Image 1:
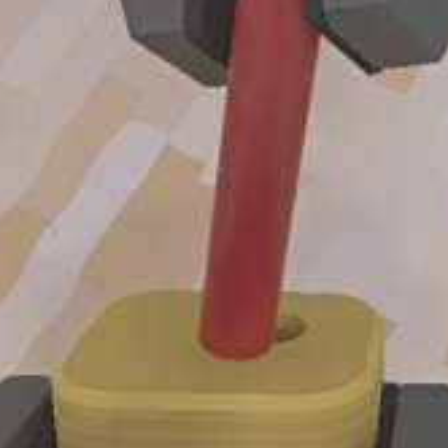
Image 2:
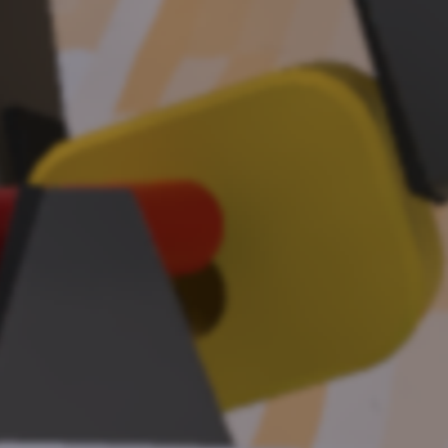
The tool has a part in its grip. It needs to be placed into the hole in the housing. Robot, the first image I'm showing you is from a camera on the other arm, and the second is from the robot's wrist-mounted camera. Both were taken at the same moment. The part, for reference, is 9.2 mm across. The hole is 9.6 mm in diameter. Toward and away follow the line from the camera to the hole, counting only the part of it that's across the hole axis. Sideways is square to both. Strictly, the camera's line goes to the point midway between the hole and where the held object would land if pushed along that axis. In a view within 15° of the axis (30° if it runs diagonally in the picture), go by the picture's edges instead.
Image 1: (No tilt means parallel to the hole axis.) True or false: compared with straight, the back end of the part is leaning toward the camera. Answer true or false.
true

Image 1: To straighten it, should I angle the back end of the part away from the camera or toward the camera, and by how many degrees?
Away from the camera, 11 degrees

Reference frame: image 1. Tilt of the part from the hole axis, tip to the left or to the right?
Left

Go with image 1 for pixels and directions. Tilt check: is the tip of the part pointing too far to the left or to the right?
left

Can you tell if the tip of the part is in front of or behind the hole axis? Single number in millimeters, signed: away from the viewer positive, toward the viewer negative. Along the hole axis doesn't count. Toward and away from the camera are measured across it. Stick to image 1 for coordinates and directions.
-5.8

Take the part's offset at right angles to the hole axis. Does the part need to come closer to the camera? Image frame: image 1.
No.
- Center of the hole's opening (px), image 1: (269, 327)
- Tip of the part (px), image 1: (235, 337)
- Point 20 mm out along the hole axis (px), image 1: (264, 181)
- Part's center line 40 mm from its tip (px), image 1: (277, 34)
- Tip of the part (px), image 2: (182, 226)
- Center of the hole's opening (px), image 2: (180, 294)
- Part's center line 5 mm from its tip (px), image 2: (158, 228)
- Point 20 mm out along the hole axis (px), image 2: (121, 335)
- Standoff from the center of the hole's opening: 1.9 mm
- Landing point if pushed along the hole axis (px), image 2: (187, 223)
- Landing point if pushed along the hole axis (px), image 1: (236, 350)

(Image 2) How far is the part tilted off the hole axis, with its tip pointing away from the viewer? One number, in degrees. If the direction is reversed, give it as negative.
-8
